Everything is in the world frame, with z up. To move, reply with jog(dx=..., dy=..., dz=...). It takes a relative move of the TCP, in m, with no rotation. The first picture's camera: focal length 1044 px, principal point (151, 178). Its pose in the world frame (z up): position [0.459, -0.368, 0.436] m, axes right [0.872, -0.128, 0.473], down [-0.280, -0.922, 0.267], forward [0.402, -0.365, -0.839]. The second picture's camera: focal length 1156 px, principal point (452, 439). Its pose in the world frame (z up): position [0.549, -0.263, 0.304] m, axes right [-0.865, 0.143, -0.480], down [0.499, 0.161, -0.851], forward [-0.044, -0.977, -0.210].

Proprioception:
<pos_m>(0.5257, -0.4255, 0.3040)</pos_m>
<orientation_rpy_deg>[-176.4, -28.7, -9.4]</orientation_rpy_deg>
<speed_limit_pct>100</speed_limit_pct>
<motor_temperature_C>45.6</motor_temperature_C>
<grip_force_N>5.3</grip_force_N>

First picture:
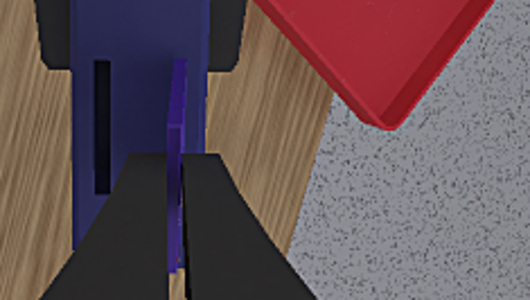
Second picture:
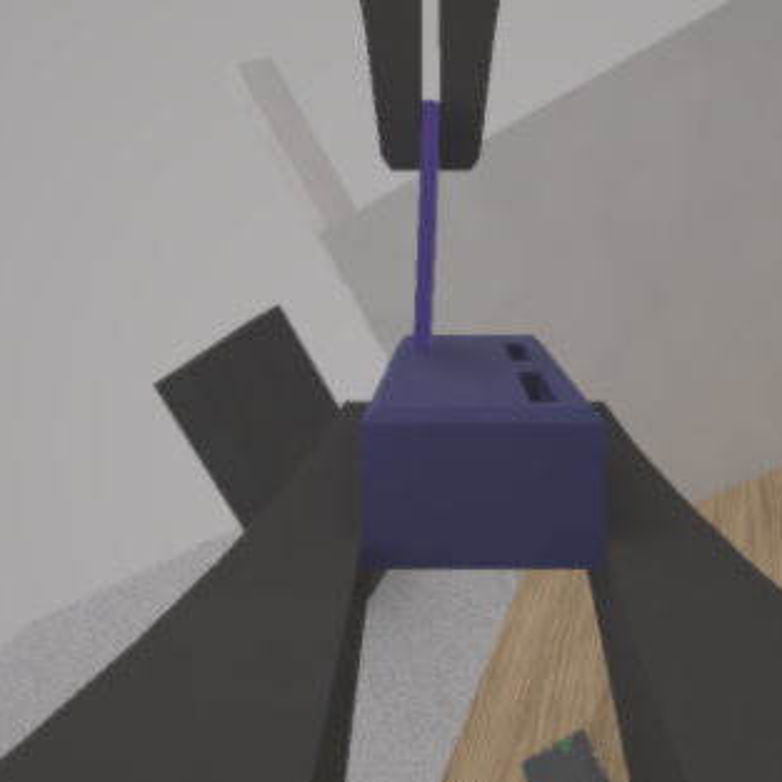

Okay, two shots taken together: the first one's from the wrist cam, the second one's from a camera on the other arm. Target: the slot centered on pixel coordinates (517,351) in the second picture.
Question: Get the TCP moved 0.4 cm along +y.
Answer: jog(dx=0.0000, dy=0.0040, dz=0.0000)
